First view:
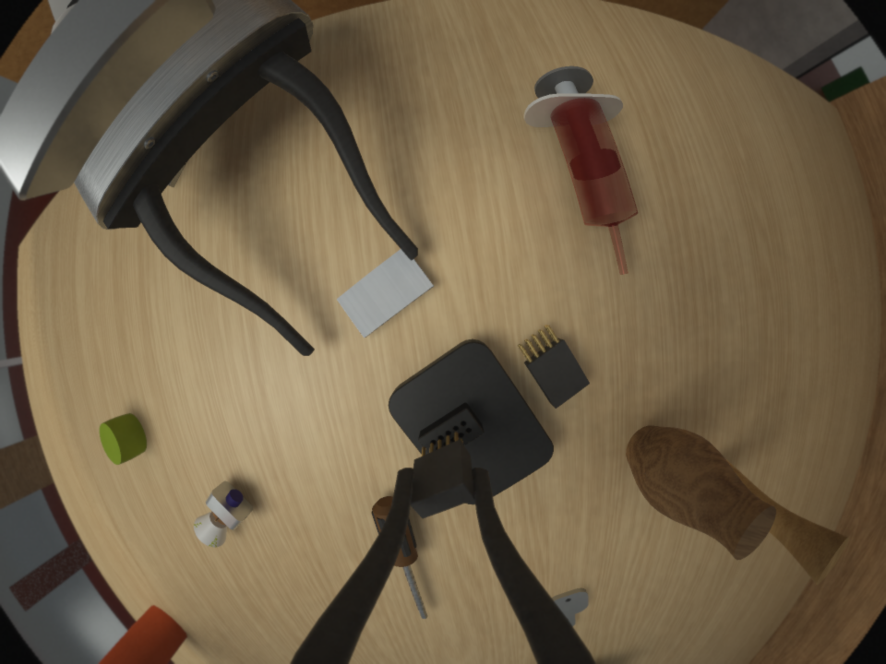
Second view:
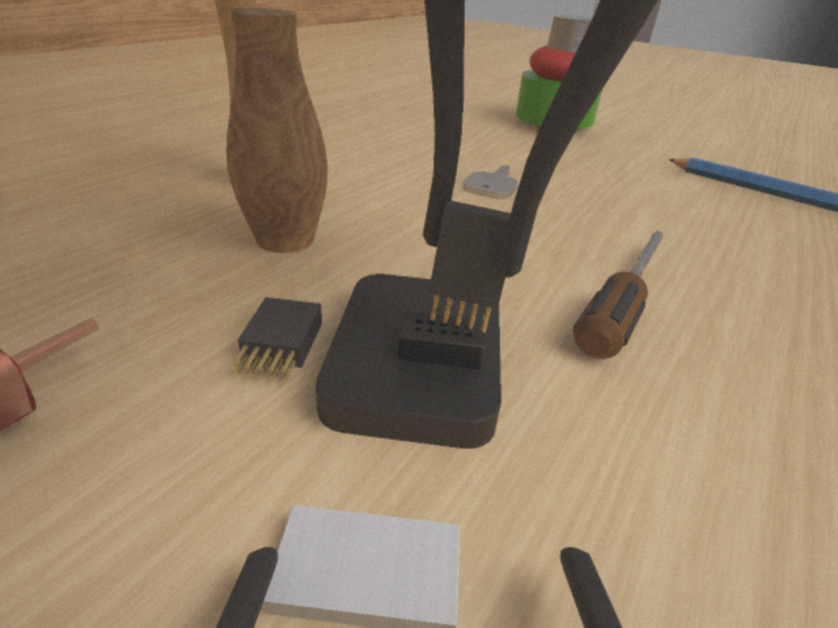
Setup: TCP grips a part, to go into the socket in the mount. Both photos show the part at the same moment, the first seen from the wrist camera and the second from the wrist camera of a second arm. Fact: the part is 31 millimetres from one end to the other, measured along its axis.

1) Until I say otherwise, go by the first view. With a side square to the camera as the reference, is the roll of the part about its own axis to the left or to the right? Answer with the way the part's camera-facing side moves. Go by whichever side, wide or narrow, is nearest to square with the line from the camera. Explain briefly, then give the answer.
Across its tip, its midline runs from [424, 452] to [460, 436]
Square to the camera, that would run from [421, 444] to [462, 444]
So it's rolled about 30° to the left
Answer: left
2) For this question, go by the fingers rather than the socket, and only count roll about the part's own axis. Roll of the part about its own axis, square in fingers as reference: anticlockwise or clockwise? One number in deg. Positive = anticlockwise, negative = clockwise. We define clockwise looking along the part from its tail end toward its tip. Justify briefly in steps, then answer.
Across its tip, its midline runs from [424, 452] to [460, 436]
Square in the fingers, that would run from [421, 444] to [462, 444]
So it's rolled about 30° anticlockwise
Answer: +30
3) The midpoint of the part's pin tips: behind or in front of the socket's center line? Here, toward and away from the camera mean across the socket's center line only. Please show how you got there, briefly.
The first view: tip at [442, 444], socket at [450, 436]
The second view: tip at [458, 322], socket at [443, 327]
Let g be the gap along the axis, d the offset away from the first view's camera, and s the offset to the right in the first view
s ≈ -3.2 mm
In the first view it looks 3.0 mm out along the axis: 0.39 g + 0.92 d + 0.03 s = 3.0
In the second view it looks 1.9 mm out along the axis: 0.81 g + 0.47 d + 0.36 s = 1.9
Solving: g = 2.4 mm, d = 2.3 mm
Answer: behind
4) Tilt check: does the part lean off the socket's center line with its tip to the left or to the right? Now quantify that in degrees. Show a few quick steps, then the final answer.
Tip at [442, 444]
30 mm back along its center line: [441, 499]
If it were straight, that would be at [439, 485]
The difference has a component of 3.2 px to the right
At about 3.37 px/mm, that's 3.2 / 3.37 = 0.9 mm
Its tail end leans asin(0.9 / 30) = 2° that way, so its tip points to the left
Answer: 2° left
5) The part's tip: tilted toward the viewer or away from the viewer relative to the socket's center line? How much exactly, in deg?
11° toward
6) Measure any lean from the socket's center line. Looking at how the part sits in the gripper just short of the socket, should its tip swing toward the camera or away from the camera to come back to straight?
Its tip should swing 11° away from the camera.
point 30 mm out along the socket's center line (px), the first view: [450, 475]
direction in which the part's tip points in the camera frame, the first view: [0.00, -0.26, 0.96]
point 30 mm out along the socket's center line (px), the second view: [454, 229]
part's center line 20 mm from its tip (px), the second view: [473, 253]
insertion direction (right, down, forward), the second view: [-0.06, 0.82, 0.57]
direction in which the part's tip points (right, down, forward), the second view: [-0.16, 0.89, 0.43]
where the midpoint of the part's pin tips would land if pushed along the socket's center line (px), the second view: [457, 329]
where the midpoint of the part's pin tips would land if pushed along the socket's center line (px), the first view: [442, 441]
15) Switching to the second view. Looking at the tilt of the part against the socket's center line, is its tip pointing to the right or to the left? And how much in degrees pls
5° left
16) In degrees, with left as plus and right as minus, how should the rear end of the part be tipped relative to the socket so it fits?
+5°
